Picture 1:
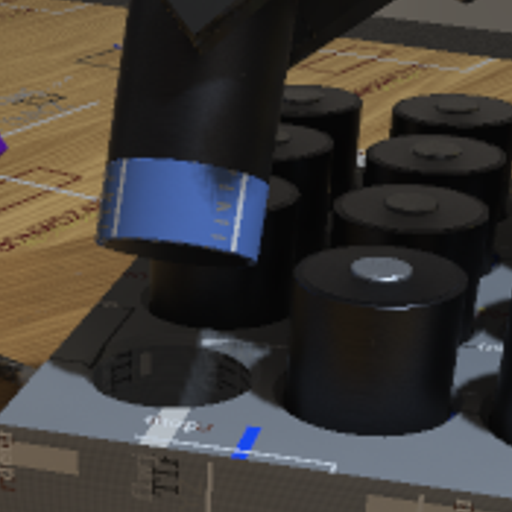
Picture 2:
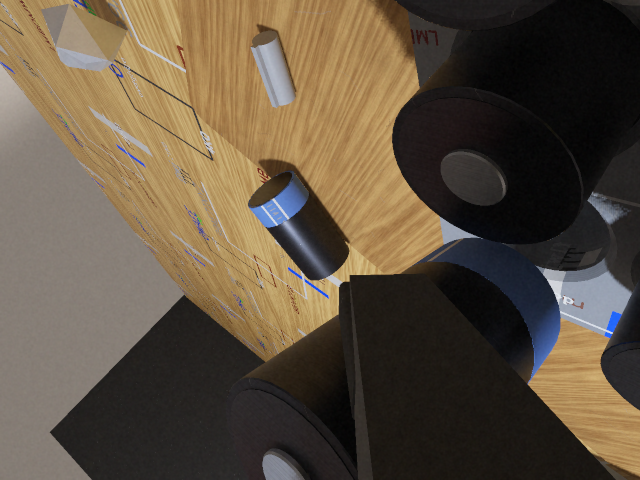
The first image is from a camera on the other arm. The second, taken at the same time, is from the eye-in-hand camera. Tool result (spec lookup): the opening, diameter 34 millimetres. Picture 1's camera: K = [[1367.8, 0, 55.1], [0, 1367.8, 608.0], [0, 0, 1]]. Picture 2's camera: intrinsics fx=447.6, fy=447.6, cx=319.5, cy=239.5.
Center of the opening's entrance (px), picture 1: (171, 368)
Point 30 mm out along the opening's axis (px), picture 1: (175, 230)
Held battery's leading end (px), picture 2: (484, 304)
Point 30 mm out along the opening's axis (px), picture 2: (473, 321)
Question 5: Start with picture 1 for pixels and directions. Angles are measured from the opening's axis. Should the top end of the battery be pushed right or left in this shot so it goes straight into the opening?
Left.
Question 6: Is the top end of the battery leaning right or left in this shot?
Right.
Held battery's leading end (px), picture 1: (175, 254)
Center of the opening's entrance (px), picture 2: (531, 230)
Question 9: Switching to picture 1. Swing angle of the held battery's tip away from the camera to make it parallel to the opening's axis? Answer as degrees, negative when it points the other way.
27
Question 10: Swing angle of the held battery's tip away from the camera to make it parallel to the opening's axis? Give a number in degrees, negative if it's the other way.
27
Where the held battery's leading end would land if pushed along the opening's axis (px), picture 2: (531, 229)
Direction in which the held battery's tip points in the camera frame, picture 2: [0.68, -0.32, 0.66]
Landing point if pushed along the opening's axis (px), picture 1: (172, 368)
